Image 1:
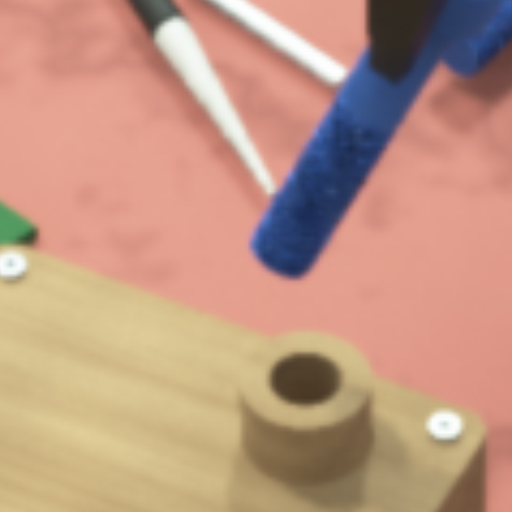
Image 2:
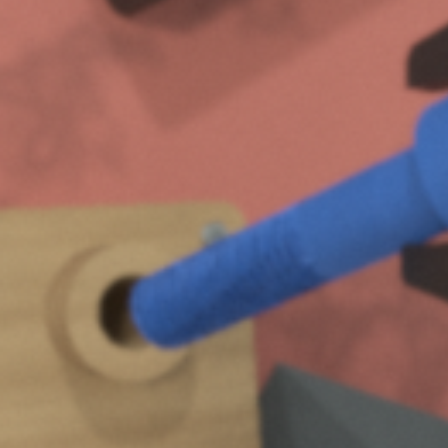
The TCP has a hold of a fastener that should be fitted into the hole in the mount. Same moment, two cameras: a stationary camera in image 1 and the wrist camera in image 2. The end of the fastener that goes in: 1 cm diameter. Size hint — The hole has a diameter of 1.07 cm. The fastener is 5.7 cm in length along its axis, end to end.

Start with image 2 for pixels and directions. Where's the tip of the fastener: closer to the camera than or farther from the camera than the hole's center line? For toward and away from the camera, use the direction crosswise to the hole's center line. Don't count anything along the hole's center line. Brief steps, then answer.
Image 2: tip at [161, 313], hole at [133, 312]
Image 1: tip at [279, 256], hole at [305, 379]
Let g be the gap along the axis, d the offset away from image 2's camera, and s the offset downward in image 2
s ≈ 0.0 mm
In image 2 it looks 3.4 mm out along the axis: 0.32 g + 0.95 d = 3.4
In image 1 it looks 17.0 mm out along the axis: 0.71 g - 0.41 d - 0.58 s = 17.0
Solving: g = 21.8 mm, d = -3.8 mm
Final answer: Closer
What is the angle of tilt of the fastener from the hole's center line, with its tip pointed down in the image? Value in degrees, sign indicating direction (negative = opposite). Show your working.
Tip at [161, 313]
30 mm back along its center line: [333, 233]
If it were straight, that would be at [259, 317]
The difference has a component of 89.4 px up in the image
At about 9.37 px/mm, that's 89.4 / 9.37 = 9.5 mm
Its back end leans asin(9.5 / 30) = 18° that way, so its tip points down in the image
Final answer: 18
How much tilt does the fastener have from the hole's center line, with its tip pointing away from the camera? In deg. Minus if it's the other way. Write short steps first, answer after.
Tip at [161, 313]
30 mm back along its center line: [333, 233]
If it were straight, that would be at [259, 317]
The difference has a component of 84.2 px farther from the camera
At about 8.41 px/mm, that's 84.2 / 8.41 = 10.0 mm
Its back end leans asin(10.0 / 30) = 19° that way, so its tip points closer to the camera
Final answer: -19
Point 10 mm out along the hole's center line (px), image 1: [304, 328]
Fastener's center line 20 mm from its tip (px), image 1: [342, 153]
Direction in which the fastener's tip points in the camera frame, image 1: [-0.41, 0.79, 0.45]
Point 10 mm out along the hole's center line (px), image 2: [158, 313]
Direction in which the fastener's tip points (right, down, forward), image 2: [-0.71, 0.30, 0.64]
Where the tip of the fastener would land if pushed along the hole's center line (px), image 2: [107, 310]
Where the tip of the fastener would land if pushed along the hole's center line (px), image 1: [283, 368]
